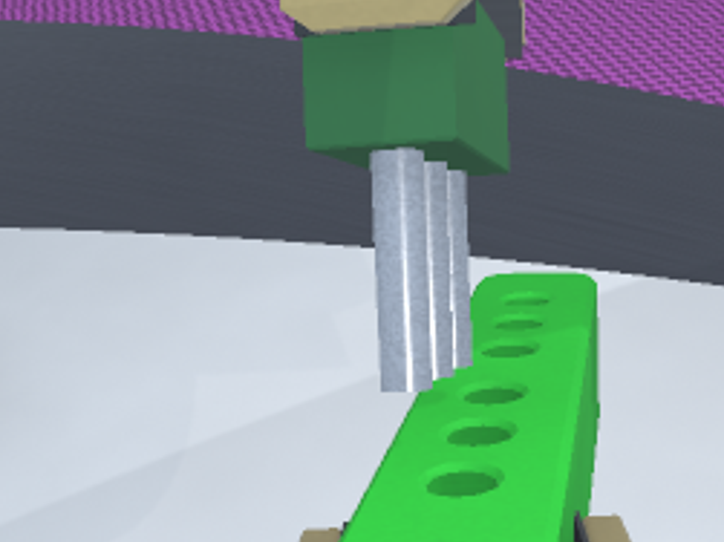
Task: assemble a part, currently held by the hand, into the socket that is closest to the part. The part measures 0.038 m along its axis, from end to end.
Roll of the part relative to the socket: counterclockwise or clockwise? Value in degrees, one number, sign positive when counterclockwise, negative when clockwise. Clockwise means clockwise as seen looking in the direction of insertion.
0

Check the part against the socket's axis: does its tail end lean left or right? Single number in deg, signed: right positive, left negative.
1

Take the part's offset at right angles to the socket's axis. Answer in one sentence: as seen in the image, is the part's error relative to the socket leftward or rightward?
Its error is leftward.

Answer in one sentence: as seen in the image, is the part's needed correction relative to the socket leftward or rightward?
Its needed correction is rightward.

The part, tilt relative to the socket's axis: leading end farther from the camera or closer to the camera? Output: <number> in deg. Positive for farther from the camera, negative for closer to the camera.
-13

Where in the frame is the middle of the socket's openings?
(478, 431)

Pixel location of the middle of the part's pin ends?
(431, 376)

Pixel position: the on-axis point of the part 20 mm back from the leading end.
(423, 178)

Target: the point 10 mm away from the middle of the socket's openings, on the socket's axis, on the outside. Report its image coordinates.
(473, 337)

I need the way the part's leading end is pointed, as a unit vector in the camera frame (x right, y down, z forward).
[0.04, 0.97, 0.24]

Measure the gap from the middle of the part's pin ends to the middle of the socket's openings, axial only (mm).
5.8

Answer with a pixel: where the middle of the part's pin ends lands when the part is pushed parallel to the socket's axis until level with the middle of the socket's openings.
(435, 429)

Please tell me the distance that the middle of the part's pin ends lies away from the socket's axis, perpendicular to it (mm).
4.6
